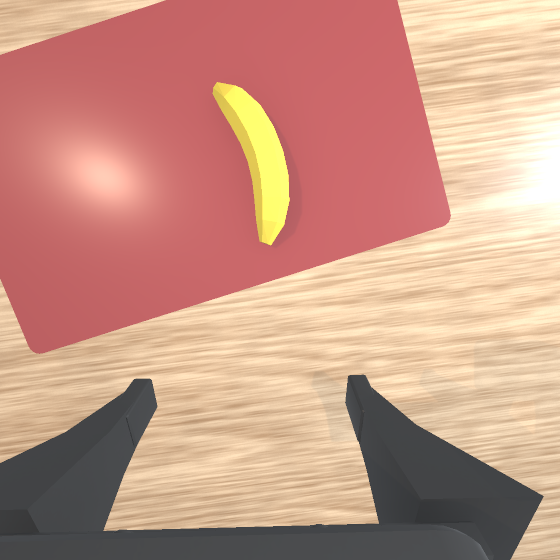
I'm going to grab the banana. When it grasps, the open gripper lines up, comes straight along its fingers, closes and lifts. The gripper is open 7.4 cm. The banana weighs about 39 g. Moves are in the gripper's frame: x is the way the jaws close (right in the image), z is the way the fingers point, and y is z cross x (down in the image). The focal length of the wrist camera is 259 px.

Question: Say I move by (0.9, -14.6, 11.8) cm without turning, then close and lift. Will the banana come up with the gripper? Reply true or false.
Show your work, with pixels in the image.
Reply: Open fingertips: (212, 63) and (331, 63)
Their height above the table: 3.1 cm
Way in: clear.
Between the pads: nothing. They close 1.7 cm short of it.
Answer: false
